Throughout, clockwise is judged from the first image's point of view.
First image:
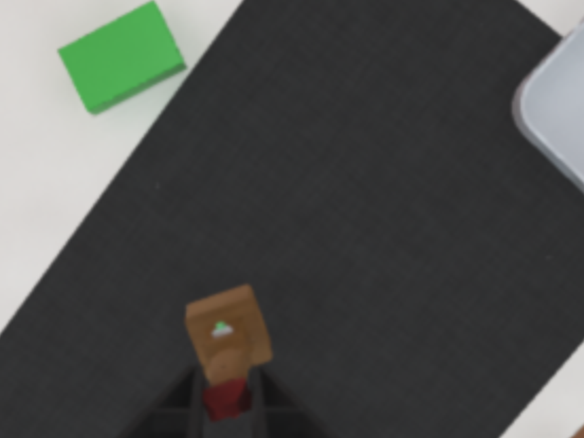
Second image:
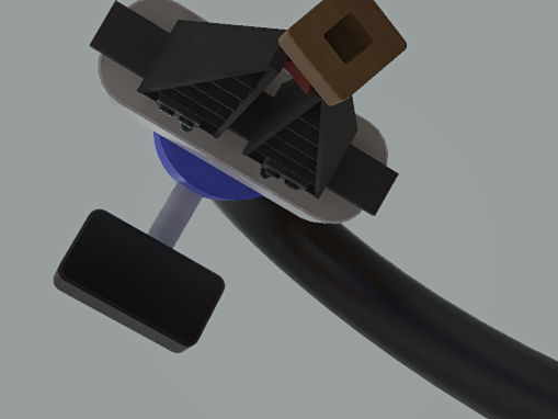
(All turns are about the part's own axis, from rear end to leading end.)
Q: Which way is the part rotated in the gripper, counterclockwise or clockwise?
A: counterclockwise
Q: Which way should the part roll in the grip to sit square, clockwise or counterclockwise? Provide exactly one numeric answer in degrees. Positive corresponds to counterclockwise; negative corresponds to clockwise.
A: -19.6
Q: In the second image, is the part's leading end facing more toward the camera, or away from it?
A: toward
